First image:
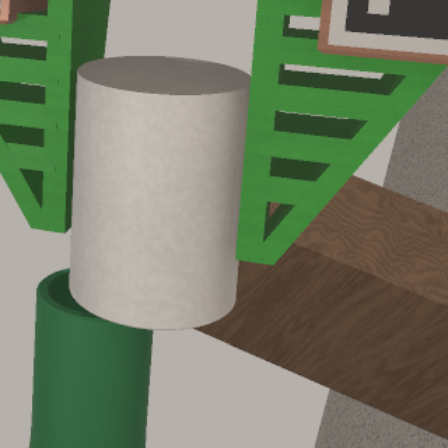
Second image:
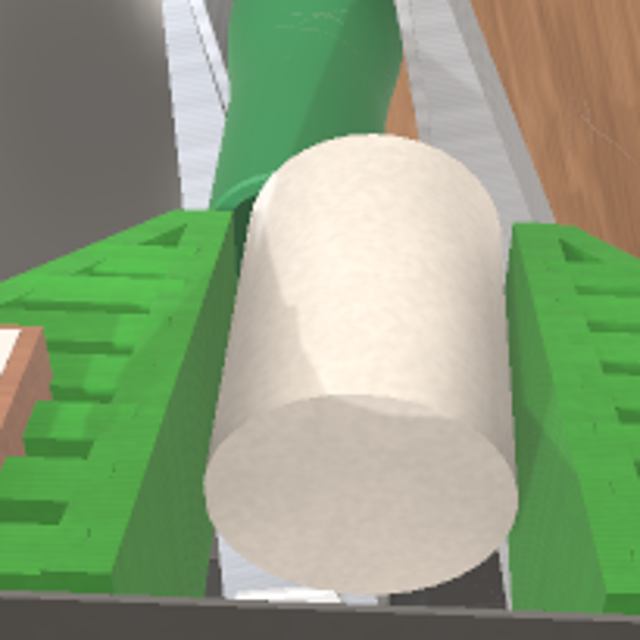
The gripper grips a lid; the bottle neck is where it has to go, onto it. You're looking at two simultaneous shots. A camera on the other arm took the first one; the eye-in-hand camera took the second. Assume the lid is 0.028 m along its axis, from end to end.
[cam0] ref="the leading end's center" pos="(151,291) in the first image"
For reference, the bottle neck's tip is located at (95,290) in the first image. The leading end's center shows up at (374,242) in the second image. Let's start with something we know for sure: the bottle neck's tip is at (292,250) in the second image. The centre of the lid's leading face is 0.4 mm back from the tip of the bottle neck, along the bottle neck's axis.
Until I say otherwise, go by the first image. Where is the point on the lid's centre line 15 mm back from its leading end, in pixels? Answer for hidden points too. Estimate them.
(158,176)

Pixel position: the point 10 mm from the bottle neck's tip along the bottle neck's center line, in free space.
(99,215)

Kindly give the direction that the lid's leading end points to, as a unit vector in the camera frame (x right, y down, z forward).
[-0.02, 0.98, 0.22]

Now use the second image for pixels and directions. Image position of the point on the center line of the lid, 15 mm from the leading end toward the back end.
(367,370)

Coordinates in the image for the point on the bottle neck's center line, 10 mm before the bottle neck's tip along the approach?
(283,332)

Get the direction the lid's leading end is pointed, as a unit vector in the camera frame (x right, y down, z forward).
[0.04, -0.76, 0.65]

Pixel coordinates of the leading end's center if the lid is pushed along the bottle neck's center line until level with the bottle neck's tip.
(374,239)

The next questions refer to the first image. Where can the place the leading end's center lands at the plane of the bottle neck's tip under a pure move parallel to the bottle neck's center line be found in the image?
(151,295)

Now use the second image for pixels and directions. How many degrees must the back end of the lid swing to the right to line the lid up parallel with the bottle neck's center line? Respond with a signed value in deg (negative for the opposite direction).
1

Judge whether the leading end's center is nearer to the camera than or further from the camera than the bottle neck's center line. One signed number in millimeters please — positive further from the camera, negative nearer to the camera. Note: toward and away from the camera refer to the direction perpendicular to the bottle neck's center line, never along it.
-1.8

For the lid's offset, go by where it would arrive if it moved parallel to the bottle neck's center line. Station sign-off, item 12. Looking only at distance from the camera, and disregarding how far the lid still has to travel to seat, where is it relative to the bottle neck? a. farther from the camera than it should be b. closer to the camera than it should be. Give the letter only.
b

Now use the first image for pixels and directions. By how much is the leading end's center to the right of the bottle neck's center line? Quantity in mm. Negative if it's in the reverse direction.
6.8

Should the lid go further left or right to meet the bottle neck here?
left
